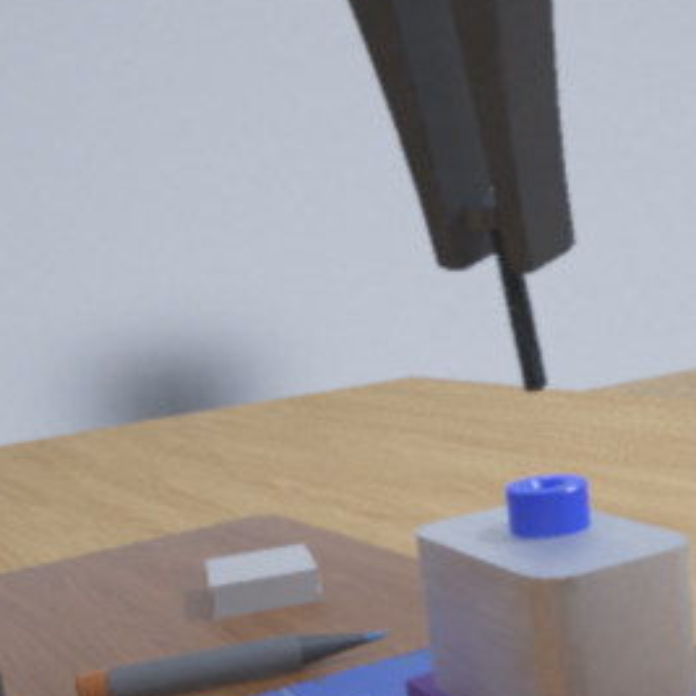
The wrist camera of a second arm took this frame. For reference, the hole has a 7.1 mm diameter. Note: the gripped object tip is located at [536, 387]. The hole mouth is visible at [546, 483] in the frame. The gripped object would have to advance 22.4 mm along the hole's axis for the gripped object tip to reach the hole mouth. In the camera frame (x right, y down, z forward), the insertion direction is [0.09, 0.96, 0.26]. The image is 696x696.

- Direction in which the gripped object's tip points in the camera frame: [0.18, 0.85, 0.49]
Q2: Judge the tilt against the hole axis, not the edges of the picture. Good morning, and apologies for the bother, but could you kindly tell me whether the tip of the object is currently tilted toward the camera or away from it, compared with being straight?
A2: Away
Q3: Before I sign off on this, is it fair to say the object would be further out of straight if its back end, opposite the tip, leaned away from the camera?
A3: No
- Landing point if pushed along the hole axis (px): [545, 484]
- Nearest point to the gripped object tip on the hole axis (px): [536, 387]
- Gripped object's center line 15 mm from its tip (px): [522, 325]
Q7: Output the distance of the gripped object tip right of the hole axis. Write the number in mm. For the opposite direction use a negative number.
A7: 0
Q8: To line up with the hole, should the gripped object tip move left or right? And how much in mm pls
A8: 0 mm
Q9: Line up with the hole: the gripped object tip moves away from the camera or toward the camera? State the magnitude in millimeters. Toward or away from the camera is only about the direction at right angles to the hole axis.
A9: Hard to tell from this view: probably between 4 mm toward and 8 mm away. I'd look again from closer, or from another side.
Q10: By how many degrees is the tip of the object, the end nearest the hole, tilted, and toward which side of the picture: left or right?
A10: 6° to the right
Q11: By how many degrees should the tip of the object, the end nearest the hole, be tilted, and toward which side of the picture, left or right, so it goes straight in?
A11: 6° to the left
